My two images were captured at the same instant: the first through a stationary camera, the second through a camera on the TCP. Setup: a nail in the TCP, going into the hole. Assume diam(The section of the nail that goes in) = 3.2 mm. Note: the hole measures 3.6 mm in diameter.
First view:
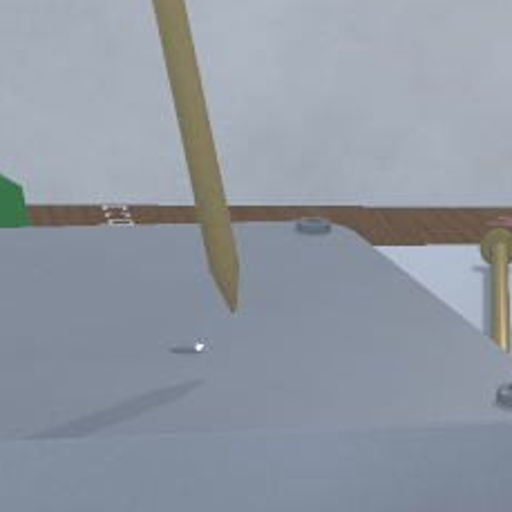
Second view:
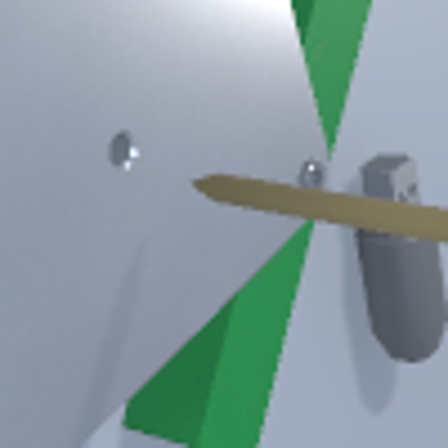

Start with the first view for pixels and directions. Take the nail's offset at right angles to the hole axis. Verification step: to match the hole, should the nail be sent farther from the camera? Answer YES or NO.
YES

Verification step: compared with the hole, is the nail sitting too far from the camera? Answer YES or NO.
NO

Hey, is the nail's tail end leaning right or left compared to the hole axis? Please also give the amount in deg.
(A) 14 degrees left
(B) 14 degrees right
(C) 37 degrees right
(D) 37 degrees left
A

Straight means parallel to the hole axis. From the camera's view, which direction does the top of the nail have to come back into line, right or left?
Right

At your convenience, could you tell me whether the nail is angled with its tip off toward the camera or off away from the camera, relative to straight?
Toward

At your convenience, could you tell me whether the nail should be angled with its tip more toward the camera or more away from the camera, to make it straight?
Away
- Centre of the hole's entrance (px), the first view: (185, 348)
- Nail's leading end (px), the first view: (233, 312)
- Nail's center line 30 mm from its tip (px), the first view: (173, 27)
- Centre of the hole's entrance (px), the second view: (123, 150)
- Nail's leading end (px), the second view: (193, 183)
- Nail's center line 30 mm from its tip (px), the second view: (374, 214)
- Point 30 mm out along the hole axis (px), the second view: (350, 184)
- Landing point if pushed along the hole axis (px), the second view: (155, 176)
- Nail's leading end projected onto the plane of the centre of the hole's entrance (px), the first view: (231, 362)

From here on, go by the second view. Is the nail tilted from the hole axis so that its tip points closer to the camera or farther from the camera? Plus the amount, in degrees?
Farther, 15 degrees

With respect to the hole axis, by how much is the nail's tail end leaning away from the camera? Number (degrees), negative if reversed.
-15
